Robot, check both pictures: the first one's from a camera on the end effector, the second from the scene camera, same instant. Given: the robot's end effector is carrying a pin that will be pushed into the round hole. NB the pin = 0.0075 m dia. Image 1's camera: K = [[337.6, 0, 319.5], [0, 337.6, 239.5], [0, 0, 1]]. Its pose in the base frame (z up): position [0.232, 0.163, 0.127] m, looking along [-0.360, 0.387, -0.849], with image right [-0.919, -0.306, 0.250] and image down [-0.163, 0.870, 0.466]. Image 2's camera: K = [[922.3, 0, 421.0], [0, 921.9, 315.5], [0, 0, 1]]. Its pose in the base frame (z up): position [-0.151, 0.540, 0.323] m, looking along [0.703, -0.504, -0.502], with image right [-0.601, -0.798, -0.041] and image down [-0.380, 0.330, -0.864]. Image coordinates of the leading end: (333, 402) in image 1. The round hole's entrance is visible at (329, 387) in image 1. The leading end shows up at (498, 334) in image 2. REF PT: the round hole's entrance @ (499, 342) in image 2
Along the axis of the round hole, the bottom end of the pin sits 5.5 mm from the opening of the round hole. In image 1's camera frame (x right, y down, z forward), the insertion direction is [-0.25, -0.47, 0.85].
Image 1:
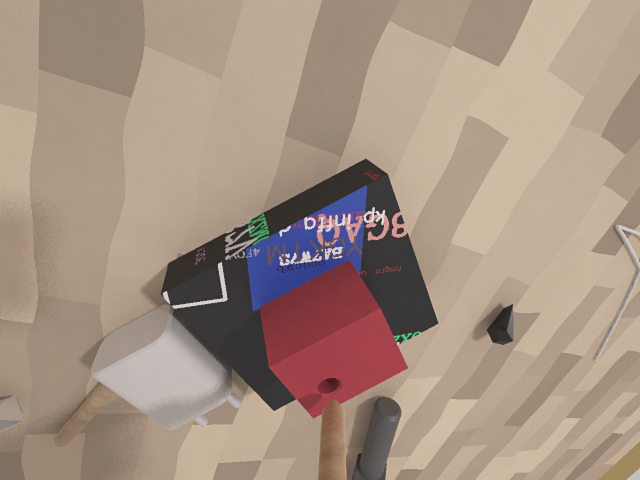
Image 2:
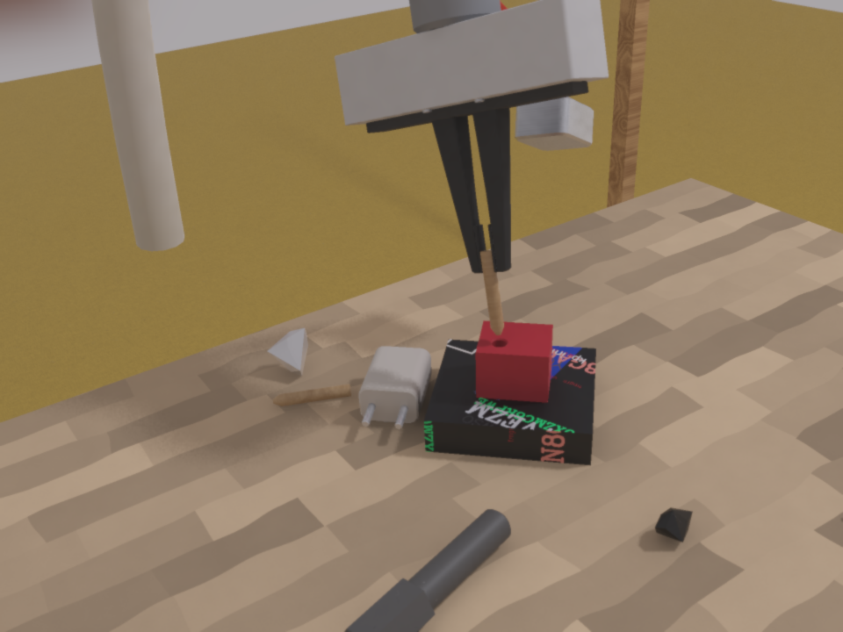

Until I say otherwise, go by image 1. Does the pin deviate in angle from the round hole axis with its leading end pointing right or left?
Right

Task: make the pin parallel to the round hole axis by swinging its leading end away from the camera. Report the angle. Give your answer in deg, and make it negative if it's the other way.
-17

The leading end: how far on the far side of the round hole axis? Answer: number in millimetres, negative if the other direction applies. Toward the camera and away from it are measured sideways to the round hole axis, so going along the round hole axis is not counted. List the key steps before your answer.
Image 1: leading end at (333, 402), round hole at (329, 387)
Image 2: leading end at (498, 334), round hole at (499, 342)
Let g be the gap along the axis, d the offset away from image 1's camera, and s the offset to the right in image 1
s ≈ -0.2 mm
In image 1 it looks 4.9 mm out along the axis: 0.81 g + 0.58 d = 4.9
In image 2 it looks 4.3 mm out along the axis: 0.85 g - 0.5 d - 0.16 s = 4.3
Solving: g = 5.5 mm, d = 0.8 mm
Answer: 0.8
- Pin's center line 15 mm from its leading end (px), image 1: (332, 439)
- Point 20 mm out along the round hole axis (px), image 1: (347, 443)
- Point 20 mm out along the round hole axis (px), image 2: (499, 311)
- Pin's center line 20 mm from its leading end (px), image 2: (493, 299)
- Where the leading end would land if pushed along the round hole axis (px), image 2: (498, 343)
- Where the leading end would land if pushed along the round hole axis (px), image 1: (329, 389)

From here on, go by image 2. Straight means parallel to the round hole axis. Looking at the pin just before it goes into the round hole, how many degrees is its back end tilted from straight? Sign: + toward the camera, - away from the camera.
-21°

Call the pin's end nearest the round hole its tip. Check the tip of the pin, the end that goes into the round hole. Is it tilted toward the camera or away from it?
Toward the camera
